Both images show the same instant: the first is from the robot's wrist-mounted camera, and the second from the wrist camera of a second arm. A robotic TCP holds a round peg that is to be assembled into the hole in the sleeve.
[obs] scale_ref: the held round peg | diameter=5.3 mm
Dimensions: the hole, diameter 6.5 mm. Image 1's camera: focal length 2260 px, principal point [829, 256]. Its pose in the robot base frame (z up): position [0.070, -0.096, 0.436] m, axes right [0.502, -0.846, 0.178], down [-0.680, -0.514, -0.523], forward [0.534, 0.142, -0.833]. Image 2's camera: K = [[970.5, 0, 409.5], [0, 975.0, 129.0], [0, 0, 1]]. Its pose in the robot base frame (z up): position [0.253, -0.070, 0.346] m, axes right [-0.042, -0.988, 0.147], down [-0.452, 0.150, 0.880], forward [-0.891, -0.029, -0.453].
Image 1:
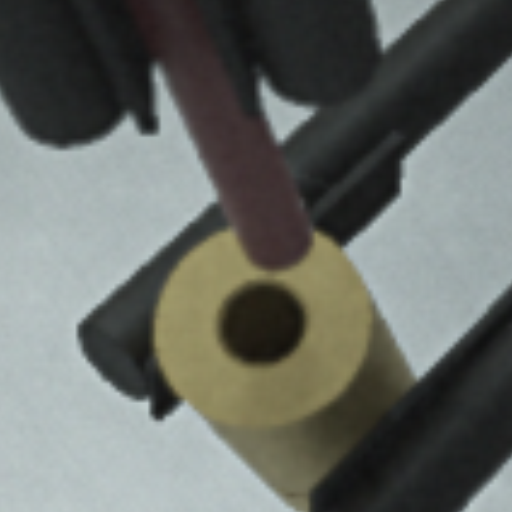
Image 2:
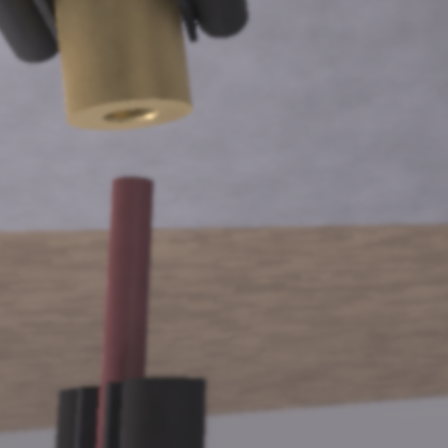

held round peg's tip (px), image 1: [278, 240]
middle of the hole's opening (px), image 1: [263, 323]
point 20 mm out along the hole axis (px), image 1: [204, 243]
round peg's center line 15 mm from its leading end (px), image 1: [232, 135]
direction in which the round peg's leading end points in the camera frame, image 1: [-0.01, 0.47, 0.88]
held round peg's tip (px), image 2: [133, 181]
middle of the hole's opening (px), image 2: [131, 115]
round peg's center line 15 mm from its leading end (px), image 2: [127, 297]
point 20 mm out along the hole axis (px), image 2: [147, 262]
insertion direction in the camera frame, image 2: [-0.16, -0.97, 0.18]
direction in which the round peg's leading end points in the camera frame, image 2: [-0.04, -0.95, 0.32]
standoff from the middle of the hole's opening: 9.8 mm
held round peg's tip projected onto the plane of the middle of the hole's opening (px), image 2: [125, 108]
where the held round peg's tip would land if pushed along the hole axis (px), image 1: [302, 280]
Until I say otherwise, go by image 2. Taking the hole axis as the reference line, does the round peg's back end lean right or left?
left
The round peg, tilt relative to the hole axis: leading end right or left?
right
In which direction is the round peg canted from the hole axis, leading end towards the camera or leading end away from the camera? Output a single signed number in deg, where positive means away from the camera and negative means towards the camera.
+6
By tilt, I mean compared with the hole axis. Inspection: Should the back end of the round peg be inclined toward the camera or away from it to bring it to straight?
The back end should be inclined 6° away from the camera.
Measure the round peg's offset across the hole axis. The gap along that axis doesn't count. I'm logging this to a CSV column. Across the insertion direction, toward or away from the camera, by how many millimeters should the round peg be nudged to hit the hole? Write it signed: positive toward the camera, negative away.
-4.5
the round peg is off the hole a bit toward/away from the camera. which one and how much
toward, 4.5 mm
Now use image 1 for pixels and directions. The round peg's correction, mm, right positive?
-2.8 mm
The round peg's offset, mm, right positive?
2.8 mm
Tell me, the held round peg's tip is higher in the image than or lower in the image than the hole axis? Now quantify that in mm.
3.6 mm higher
